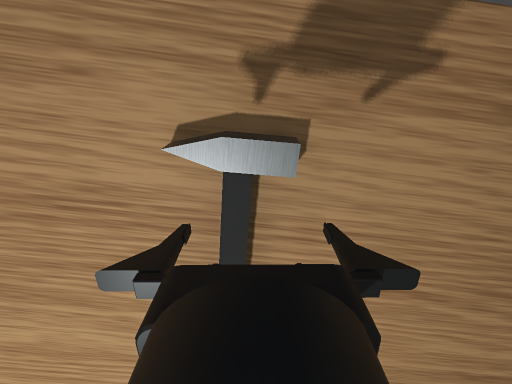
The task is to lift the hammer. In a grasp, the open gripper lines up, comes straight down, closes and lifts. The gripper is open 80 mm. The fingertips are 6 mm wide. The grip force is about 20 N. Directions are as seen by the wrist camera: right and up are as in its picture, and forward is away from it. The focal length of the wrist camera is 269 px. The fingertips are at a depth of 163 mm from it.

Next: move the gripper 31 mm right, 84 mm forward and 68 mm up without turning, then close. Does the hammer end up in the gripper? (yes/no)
no

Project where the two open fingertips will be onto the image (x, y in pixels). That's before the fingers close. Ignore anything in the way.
(247, 141) and (334, 141)

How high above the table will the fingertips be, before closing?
14 mm
